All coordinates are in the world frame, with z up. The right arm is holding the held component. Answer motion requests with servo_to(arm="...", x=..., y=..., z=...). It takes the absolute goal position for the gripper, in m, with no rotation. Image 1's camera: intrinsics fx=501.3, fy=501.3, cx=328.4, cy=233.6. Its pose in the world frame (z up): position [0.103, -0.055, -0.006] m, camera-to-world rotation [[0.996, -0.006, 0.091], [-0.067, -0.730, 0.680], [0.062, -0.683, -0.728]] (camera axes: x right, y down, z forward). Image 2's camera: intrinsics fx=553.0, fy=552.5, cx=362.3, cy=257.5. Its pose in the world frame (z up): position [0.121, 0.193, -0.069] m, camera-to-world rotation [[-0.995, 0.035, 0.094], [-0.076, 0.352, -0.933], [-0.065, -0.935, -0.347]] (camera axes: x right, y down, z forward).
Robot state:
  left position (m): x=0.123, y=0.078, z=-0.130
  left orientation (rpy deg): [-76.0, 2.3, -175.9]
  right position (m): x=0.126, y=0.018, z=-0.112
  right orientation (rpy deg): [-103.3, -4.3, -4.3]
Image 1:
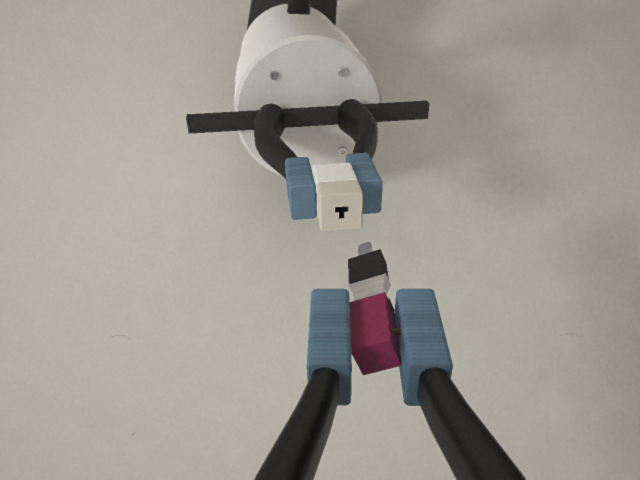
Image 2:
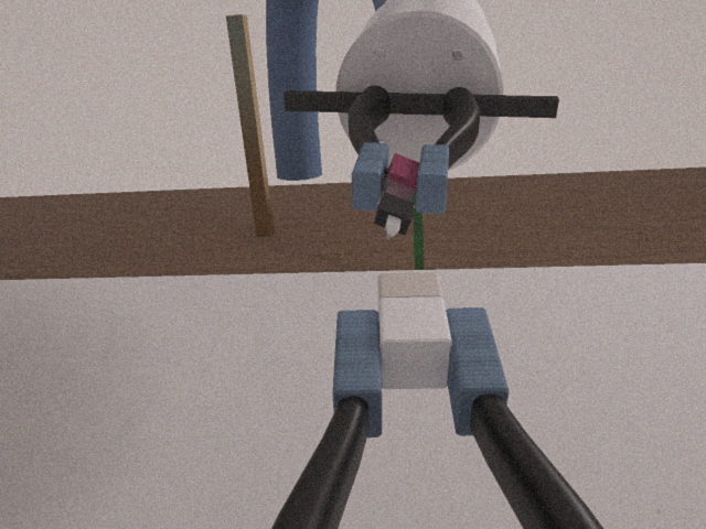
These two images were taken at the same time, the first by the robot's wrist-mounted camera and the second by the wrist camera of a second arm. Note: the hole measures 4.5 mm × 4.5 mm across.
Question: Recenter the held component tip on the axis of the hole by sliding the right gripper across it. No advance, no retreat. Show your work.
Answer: Now at x=0.126, y=0.018, z=-0.112
Move by x=-0.003, y=-0.001, z=-0.002
x: 0.126 - 0.003 = 0.123
y: 0.018 - 0.001 = 0.017
z: -0.112 - 0.002 = -0.114
=> servo_to(arm="right", x=0.123, y=0.017, z=-0.114)
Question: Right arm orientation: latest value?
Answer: [-103.3, -4.3, -4.3]
